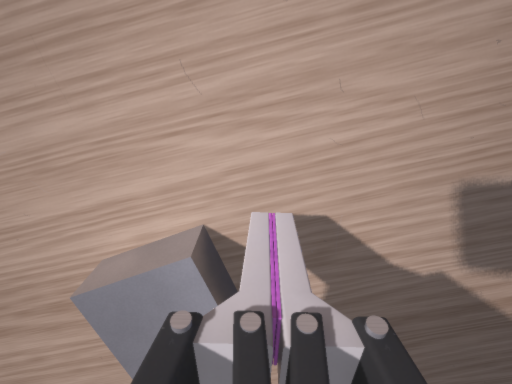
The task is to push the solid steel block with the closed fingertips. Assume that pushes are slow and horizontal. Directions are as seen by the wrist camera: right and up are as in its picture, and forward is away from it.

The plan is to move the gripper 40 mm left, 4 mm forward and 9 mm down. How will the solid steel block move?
It slides, and turns counterclockwise by about 30° (seen from above).

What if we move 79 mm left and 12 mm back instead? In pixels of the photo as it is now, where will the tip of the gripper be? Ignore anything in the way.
[33, 239]

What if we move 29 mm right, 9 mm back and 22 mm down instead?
[358, 303]

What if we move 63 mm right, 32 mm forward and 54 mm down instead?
[398, 336]

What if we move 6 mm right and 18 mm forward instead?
[283, 228]
